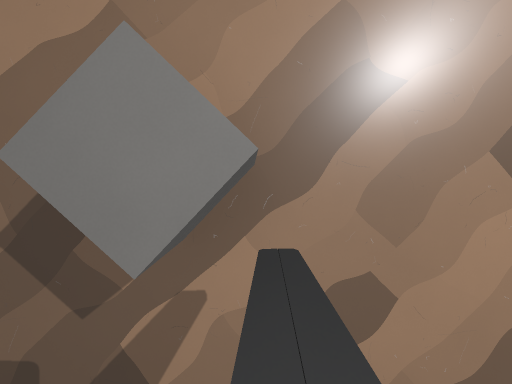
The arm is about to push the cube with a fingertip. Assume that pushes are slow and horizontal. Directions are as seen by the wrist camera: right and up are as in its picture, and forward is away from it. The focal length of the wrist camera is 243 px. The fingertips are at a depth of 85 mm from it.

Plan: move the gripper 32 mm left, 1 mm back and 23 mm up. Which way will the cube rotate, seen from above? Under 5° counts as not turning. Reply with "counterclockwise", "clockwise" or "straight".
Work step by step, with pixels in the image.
The push goes from (277, 252) to (184, 188).
In the image, it goes mostly left.
The center of mass is at (161, 161). Projected to the push's height, it's at (142, 155).
The push's line passes through the center of mass.
Pushing left, through the center of mass, slides it with almost no turn.
Answer: straight

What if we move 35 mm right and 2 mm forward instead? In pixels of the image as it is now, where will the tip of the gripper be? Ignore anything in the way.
(374, 251)

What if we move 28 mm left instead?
(196, 252)

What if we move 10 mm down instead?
(277, 280)

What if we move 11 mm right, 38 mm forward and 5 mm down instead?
(292, 243)

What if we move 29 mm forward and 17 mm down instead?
(272, 273)
